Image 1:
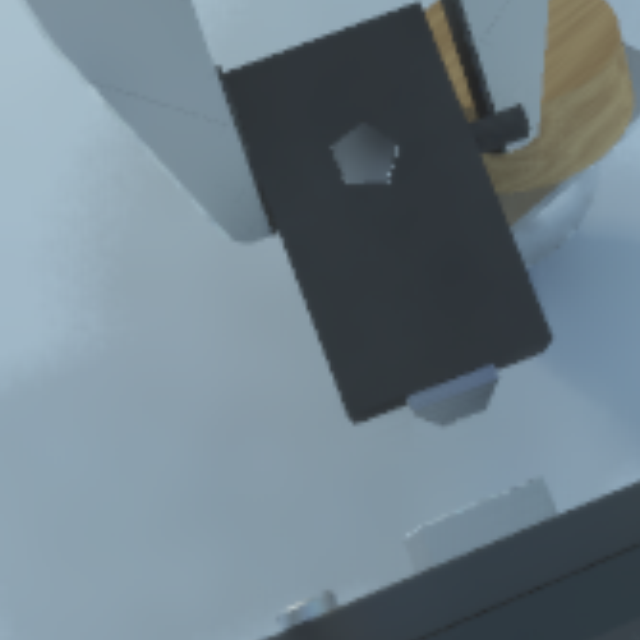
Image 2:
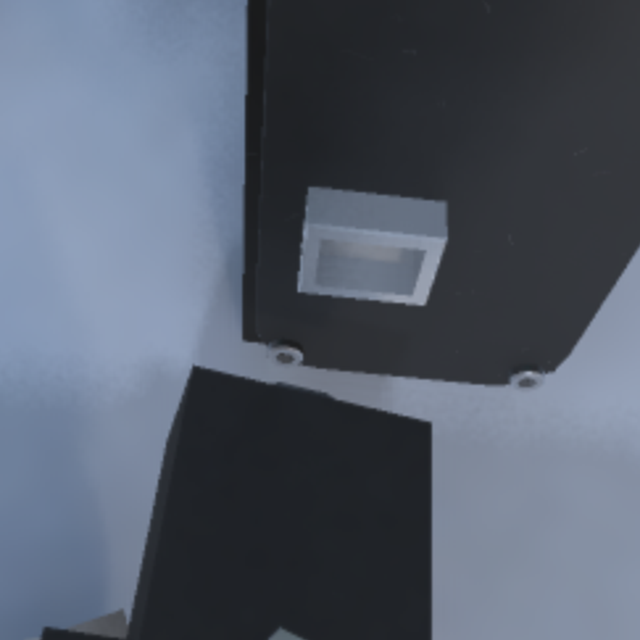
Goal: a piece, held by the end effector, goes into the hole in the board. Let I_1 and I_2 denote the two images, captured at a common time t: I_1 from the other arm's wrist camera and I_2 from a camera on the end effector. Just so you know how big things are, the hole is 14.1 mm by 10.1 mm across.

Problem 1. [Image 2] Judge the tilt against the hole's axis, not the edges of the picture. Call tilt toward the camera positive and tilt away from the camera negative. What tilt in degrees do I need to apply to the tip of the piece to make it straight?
+3°
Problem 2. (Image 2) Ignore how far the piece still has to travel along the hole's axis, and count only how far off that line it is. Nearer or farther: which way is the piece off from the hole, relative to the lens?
Farther
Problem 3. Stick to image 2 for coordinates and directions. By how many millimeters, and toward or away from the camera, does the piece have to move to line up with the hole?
13.0 mm toward the camera.
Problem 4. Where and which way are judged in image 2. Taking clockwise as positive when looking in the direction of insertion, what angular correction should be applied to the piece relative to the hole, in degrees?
-13°
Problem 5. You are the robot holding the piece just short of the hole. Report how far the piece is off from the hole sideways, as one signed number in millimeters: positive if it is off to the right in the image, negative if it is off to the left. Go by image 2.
-8.6 mm
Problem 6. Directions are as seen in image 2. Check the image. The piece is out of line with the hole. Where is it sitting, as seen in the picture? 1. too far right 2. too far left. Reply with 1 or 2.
2
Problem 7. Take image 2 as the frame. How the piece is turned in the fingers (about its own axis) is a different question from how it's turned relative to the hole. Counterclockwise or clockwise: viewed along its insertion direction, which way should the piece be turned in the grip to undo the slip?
It should be turned counterclockwise in the grip.
